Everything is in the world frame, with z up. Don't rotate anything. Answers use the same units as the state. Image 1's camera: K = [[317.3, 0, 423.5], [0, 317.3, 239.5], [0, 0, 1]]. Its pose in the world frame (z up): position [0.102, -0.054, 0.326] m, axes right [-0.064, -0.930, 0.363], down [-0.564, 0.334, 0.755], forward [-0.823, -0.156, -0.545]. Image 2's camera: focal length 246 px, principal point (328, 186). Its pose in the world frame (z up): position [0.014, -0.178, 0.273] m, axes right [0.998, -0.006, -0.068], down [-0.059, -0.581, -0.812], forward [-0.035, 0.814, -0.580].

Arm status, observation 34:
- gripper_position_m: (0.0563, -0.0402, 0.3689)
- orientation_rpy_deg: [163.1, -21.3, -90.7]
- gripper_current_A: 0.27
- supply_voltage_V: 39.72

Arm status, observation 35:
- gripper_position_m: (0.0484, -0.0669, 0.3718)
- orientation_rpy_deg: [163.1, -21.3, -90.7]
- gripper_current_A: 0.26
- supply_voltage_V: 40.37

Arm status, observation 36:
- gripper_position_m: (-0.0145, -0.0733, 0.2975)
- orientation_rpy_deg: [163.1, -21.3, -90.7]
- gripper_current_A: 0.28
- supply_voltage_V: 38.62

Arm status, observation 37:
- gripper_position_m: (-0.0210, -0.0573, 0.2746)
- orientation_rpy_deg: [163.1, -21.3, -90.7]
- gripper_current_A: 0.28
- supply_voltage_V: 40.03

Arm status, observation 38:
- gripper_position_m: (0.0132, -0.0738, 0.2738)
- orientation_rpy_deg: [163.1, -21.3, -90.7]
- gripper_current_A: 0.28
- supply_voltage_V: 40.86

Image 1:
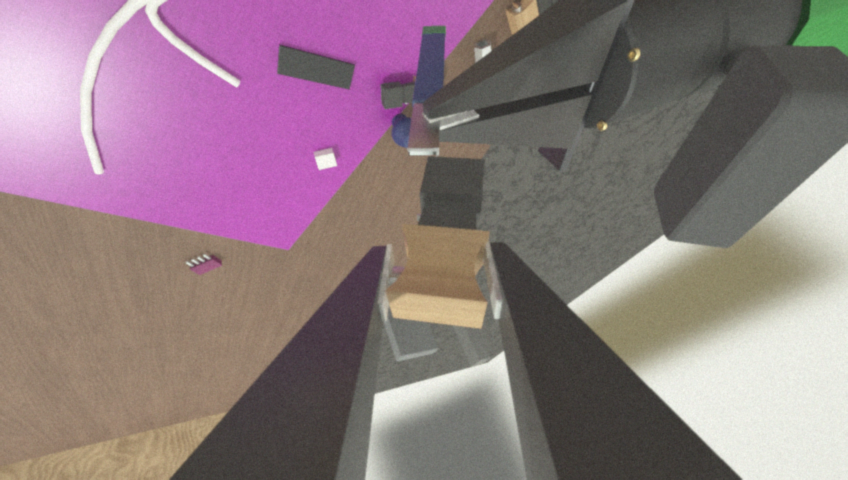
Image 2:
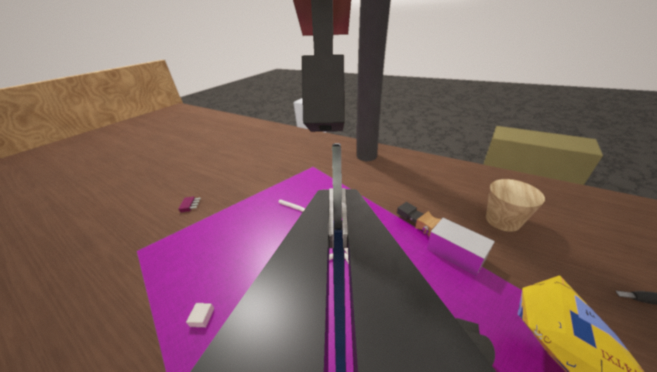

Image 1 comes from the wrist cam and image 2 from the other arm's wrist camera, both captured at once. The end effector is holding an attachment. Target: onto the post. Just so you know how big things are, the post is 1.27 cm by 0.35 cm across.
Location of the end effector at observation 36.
(-0.0145, -0.0733, 0.2975)
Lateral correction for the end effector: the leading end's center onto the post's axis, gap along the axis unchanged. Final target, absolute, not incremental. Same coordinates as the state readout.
(0.0172, -0.0619, 0.2682)
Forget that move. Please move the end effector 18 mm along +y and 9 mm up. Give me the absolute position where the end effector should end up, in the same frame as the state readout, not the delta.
(0.0132, -0.0558, 0.2828)
